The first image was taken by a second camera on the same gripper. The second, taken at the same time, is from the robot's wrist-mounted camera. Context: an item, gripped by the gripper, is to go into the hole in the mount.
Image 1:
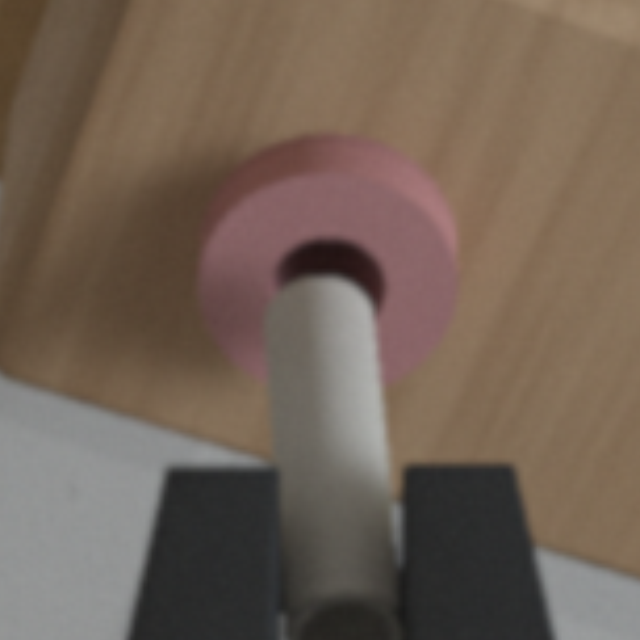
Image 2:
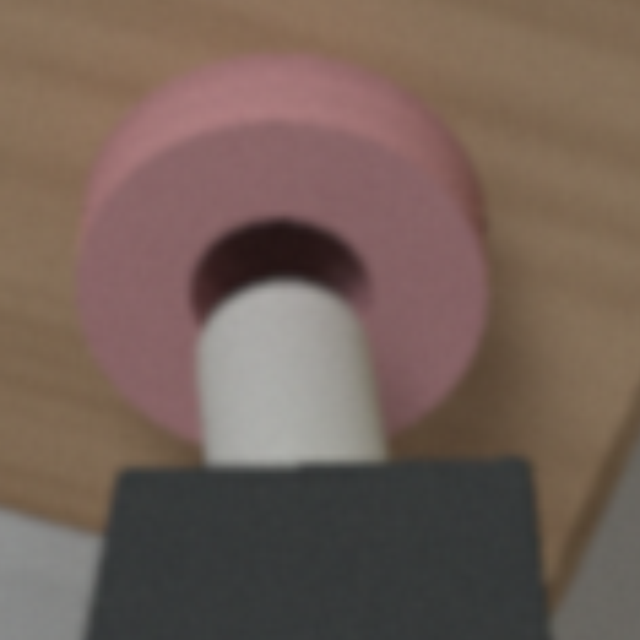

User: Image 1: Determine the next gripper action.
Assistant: Tilt the item's rear end 3° to the left and 6° toward the viewer, pivoting on its tip. Move the item 0.6 mm to the right. Then push it straight in.
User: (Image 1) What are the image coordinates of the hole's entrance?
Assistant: (328, 288)
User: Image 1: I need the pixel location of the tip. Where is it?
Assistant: (318, 321)
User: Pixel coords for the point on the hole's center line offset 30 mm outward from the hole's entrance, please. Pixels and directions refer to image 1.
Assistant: (326, 591)
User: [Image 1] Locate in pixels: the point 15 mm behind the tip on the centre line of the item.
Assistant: (332, 489)
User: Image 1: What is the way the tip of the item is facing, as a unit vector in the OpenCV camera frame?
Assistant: [-0.04, -0.72, 0.69]
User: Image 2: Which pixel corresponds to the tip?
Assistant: (283, 359)
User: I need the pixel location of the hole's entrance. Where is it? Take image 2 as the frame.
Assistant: (281, 294)
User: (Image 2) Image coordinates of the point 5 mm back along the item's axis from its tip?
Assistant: (293, 431)
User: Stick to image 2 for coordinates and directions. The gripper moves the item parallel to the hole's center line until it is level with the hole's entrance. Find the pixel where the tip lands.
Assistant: (285, 306)
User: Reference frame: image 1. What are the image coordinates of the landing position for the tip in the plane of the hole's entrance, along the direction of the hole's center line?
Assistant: (318, 290)
